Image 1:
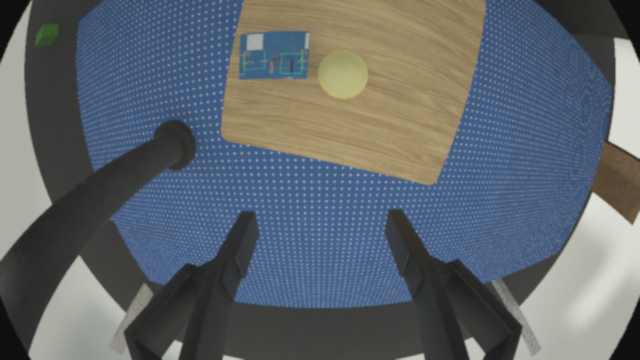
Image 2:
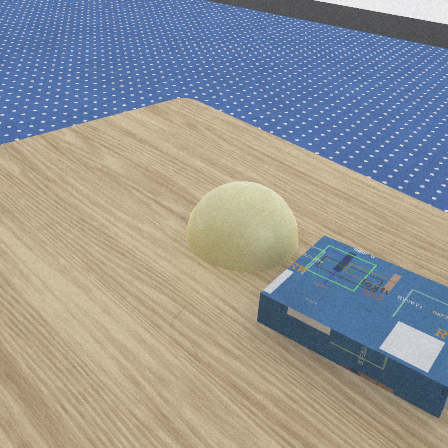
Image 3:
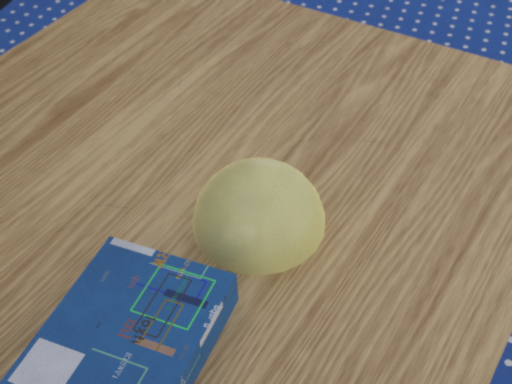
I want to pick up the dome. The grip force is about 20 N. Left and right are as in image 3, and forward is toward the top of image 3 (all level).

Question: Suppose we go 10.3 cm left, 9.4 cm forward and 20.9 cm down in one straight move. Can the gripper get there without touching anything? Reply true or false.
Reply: false
